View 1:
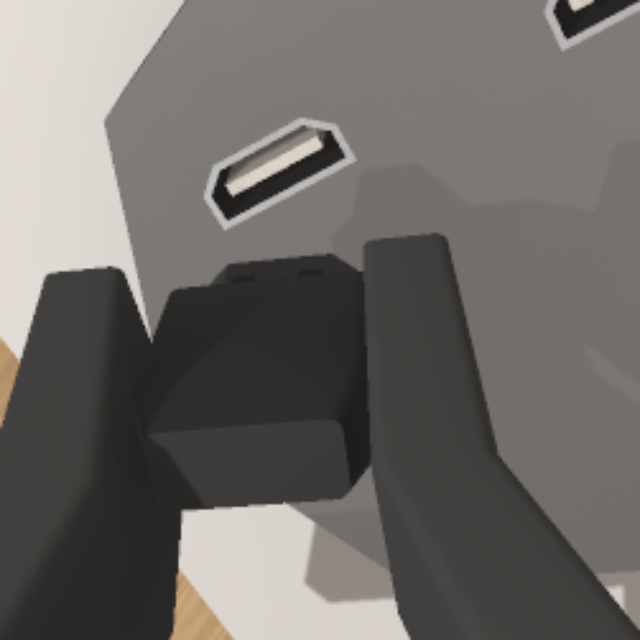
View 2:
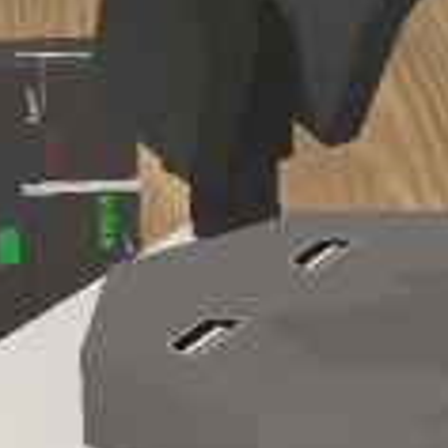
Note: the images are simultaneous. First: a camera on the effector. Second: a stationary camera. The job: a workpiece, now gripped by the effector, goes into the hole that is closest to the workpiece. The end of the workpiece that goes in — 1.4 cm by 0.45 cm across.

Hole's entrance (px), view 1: (273, 169)
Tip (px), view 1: (283, 279)
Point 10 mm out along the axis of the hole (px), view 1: (265, 204)
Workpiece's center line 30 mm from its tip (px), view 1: (251, 448)
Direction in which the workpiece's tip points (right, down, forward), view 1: [0.06, -0.50, 0.86]
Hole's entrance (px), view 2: (204, 334)
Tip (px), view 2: (232, 226)
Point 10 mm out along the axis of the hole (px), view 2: (201, 268)
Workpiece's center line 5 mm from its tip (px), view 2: (230, 191)
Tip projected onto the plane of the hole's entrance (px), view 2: (235, 339)
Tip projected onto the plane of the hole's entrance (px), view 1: (295, 211)

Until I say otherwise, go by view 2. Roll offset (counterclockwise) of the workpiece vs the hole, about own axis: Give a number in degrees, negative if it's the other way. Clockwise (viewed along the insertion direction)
-22.3

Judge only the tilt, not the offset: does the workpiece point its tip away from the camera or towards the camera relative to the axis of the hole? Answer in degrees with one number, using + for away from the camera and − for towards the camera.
-0.5

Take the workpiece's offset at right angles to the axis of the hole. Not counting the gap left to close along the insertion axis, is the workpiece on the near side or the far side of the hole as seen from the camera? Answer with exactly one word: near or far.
near

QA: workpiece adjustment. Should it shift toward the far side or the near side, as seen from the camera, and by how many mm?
Far side, 2.7 mm

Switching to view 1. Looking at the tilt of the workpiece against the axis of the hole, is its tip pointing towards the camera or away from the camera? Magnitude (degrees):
Away, 0.7°
